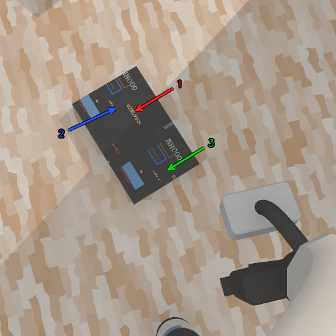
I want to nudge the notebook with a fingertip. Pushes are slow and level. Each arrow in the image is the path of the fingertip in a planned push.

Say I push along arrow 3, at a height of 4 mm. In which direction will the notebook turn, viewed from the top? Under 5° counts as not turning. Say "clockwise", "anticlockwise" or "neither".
clockwise
